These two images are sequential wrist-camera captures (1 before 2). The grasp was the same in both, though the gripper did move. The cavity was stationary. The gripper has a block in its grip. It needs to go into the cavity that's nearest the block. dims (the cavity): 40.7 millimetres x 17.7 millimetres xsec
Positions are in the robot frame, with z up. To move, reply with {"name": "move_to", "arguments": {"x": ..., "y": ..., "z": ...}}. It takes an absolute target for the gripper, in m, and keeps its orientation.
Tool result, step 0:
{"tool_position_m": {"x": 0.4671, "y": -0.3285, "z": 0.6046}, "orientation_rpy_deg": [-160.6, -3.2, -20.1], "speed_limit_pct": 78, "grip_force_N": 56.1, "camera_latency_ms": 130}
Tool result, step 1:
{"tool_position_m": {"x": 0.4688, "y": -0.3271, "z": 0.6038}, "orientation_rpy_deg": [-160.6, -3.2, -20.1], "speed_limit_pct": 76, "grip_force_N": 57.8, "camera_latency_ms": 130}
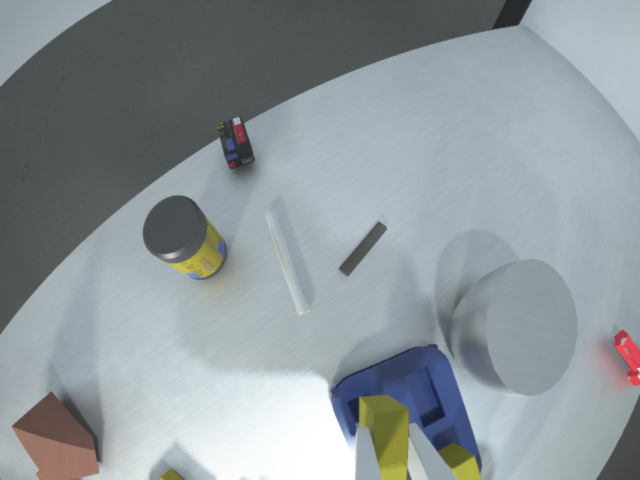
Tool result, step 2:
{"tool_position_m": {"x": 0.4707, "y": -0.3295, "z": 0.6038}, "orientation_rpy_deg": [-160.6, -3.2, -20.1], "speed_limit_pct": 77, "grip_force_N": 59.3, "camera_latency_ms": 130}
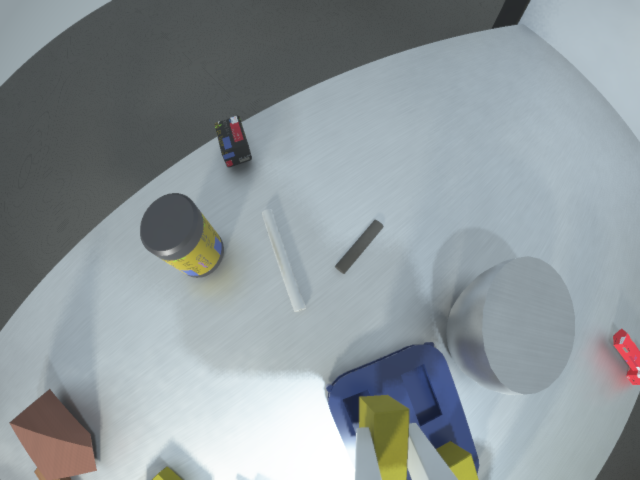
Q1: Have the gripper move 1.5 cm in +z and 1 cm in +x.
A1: {"name": "move_to", "arguments": {"x": 0.4807, "y": -0.3295, "z": 0.6188}}

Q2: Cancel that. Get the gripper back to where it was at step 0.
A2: {"name": "move_to", "arguments": {"x": 0.4671, "y": -0.3285, "z": 0.6046}}
